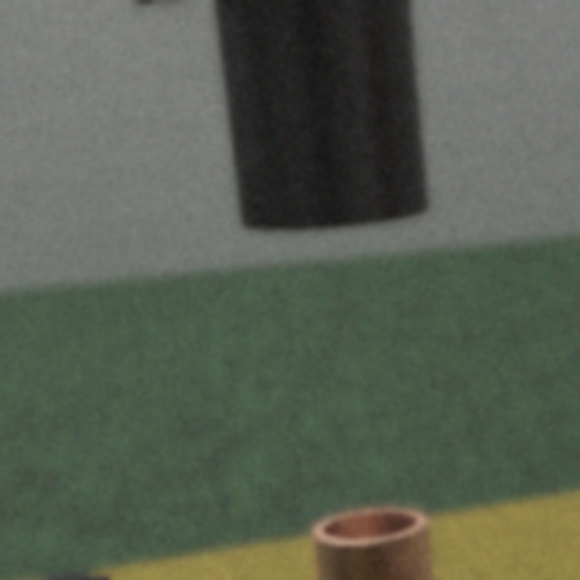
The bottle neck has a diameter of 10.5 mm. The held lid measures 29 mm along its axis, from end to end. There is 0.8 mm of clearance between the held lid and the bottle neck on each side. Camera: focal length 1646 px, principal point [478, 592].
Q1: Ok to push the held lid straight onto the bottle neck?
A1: Yes. It's lined up and straight, so guide it straight on.
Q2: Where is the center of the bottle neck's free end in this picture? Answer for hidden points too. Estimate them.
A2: [370, 525]
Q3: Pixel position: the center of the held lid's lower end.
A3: [335, 218]
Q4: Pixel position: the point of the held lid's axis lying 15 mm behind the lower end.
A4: [316, 33]
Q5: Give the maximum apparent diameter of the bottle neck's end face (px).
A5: 116 px
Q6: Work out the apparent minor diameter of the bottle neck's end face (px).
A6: 32 px
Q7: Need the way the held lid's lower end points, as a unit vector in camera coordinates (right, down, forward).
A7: [0.08, 0.94, 0.32]
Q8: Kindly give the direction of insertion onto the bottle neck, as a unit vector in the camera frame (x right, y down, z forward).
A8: [0.08, 0.94, 0.32]
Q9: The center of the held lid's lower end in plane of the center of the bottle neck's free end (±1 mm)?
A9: No
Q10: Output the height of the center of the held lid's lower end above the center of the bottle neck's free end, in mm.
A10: 27 mm
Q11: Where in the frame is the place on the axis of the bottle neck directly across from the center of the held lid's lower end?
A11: [337, 218]
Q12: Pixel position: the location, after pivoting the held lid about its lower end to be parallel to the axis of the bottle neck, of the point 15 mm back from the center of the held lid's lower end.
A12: [316, 33]
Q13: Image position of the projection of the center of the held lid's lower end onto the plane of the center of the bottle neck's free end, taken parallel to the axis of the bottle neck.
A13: [368, 524]
